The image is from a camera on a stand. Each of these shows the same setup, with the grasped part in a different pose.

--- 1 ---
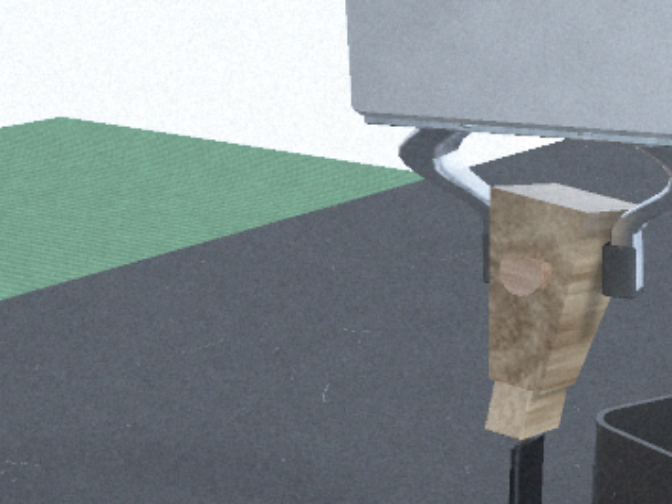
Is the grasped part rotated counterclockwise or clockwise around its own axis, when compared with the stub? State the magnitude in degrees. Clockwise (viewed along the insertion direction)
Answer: 0°
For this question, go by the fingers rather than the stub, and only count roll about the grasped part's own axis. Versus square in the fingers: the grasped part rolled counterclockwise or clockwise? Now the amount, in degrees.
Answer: 1° counterclockwise
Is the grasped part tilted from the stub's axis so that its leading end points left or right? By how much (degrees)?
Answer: 9° left
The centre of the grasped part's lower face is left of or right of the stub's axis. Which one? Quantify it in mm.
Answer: 1.7 mm left
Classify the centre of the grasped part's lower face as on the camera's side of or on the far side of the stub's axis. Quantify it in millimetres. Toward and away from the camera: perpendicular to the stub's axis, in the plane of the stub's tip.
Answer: 3.7 mm to the camera's side
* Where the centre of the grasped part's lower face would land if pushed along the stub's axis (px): x=521, y=441

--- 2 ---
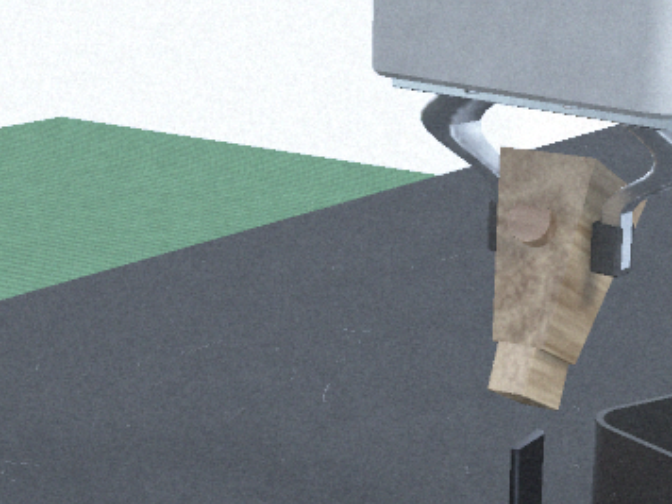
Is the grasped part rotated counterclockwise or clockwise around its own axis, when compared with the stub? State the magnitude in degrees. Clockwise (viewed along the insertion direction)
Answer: 0°
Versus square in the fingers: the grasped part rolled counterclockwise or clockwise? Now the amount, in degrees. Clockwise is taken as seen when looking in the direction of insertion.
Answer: 10° counterclockwise
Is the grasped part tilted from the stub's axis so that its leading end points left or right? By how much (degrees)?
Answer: 11° left
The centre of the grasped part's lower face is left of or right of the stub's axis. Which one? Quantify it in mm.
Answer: 1.7 mm left
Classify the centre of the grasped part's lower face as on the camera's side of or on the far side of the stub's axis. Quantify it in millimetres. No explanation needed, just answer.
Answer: 0.5 mm to the camera's side
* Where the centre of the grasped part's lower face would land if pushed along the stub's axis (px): x=521, y=437

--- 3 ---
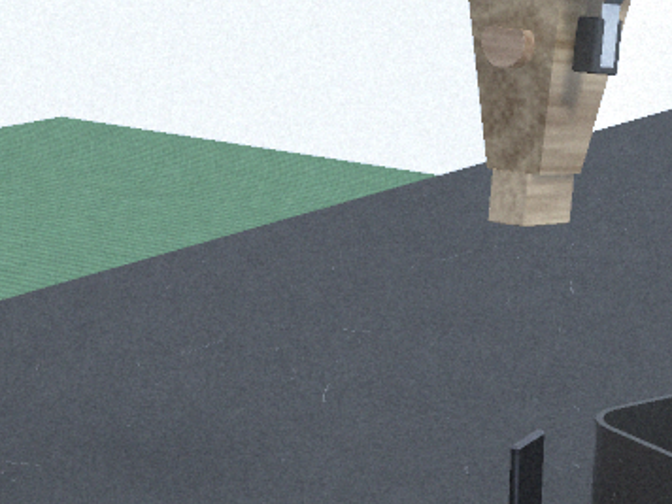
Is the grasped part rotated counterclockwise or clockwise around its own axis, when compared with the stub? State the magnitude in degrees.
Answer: 3° clockwise
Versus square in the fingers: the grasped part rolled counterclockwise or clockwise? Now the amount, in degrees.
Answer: 24° counterclockwise
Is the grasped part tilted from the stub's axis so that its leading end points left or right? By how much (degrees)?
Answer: 3° left
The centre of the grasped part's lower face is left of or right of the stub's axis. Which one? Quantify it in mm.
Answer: 1.9 mm left
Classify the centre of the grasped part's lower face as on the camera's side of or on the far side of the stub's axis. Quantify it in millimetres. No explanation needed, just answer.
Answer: 4.3 mm to the camera's side
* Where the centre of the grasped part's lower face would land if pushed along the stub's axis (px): x=521, y=442

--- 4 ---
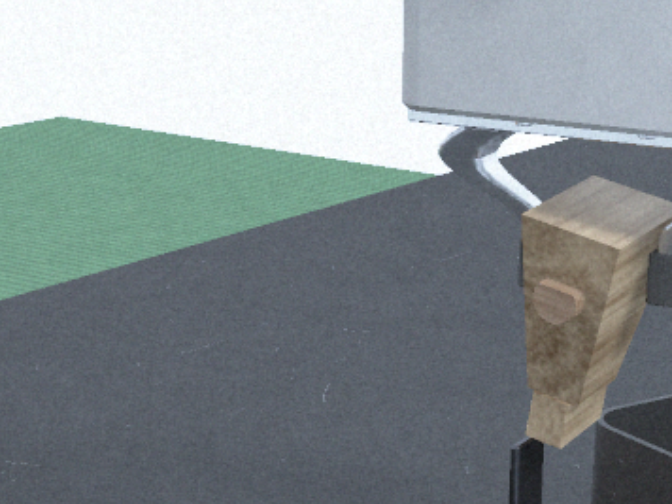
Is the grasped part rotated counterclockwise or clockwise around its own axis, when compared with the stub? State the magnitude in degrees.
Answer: 1° clockwise
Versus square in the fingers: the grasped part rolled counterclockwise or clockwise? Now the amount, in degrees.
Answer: 7° clockwise
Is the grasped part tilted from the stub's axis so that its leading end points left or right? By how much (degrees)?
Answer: 8° left
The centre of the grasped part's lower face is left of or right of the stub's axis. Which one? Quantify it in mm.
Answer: 10.1 mm right
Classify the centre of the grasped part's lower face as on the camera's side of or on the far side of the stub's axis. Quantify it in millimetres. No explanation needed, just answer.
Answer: 2.1 mm to the far side
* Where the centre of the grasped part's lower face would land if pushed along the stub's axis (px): x=563, y=436

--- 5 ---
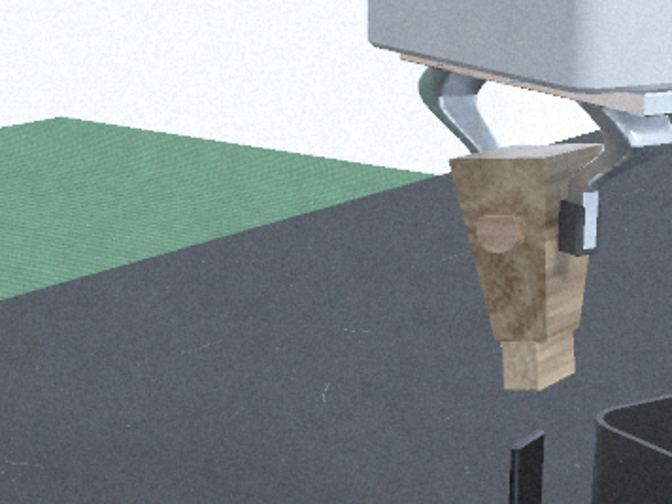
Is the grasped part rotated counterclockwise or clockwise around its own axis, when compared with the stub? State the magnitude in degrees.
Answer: 2° counterclockwise
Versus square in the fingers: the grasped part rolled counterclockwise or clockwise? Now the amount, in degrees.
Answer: 28° counterclockwise
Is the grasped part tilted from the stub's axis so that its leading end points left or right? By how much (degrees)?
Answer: 5° right
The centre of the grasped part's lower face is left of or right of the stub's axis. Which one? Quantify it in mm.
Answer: 2.9 mm right
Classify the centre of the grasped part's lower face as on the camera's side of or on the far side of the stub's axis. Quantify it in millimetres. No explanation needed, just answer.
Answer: 16.0 mm to the far side
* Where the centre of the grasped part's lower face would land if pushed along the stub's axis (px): x=538, y=419
